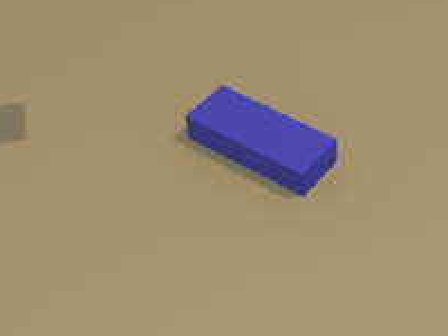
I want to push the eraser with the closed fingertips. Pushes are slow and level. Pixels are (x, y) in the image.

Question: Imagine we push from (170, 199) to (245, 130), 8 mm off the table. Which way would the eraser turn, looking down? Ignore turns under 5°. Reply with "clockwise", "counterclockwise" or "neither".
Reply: clockwise
